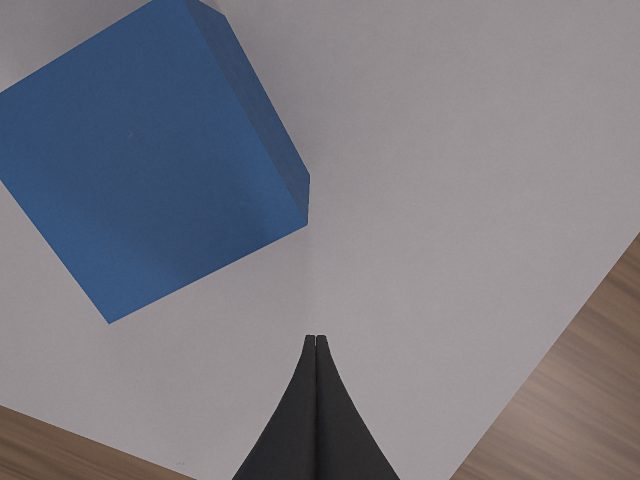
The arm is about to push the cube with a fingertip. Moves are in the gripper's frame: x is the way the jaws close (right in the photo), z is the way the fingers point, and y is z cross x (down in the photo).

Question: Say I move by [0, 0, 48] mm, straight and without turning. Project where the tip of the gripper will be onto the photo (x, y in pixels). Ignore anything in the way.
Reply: [315, 279]

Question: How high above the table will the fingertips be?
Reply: 7 mm

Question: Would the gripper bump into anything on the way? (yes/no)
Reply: no

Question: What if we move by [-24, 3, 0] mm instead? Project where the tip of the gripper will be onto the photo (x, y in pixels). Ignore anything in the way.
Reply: [234, 349]

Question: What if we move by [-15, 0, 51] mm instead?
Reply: [279, 275]

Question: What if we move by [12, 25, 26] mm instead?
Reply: [344, 368]

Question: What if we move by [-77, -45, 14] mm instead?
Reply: [60, 178]
